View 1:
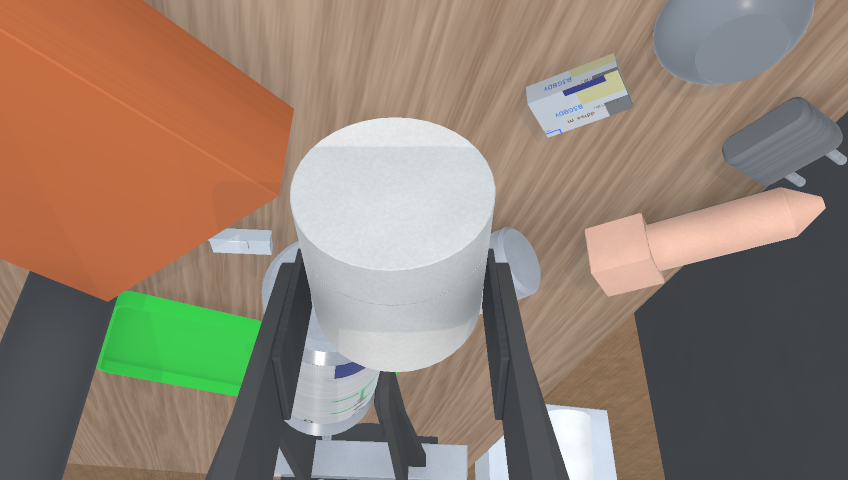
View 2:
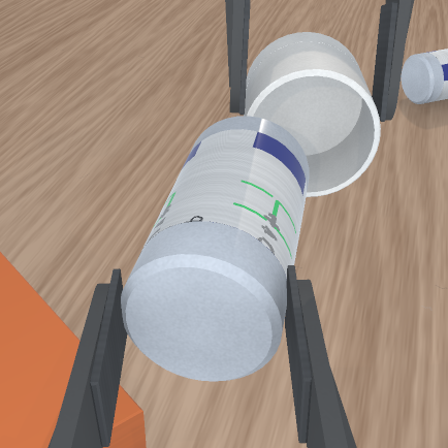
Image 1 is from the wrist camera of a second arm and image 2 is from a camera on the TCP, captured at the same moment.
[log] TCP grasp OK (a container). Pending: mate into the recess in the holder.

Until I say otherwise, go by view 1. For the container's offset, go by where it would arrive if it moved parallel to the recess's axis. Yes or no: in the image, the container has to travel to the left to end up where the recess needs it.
No
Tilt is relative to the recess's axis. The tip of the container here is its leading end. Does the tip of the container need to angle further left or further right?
Further left
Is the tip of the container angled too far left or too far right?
Too far right
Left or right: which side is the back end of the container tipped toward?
Left
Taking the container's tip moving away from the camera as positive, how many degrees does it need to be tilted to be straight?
5°
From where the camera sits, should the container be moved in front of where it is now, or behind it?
in front
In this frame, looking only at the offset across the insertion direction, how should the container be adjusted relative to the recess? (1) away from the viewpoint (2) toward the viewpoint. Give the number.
2
